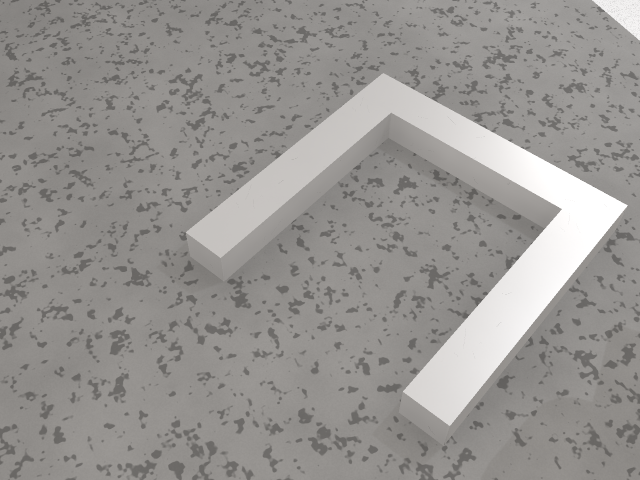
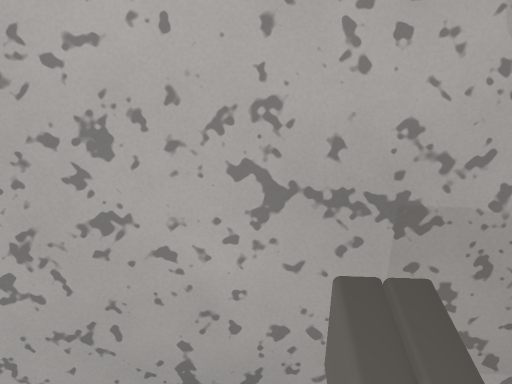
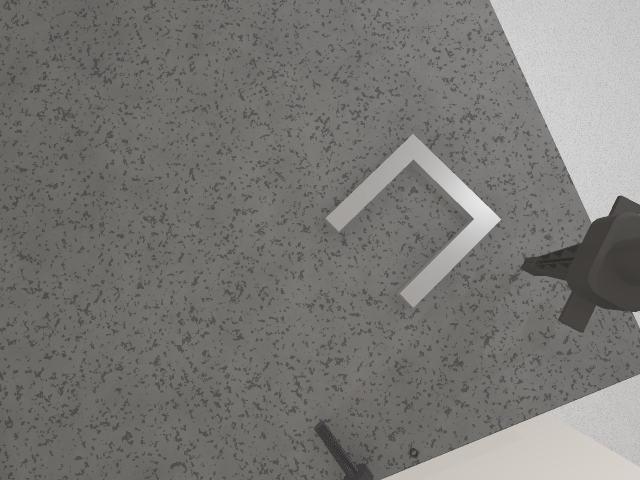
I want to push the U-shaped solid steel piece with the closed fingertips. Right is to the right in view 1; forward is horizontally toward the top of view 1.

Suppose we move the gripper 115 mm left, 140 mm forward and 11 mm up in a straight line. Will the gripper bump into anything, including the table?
No.
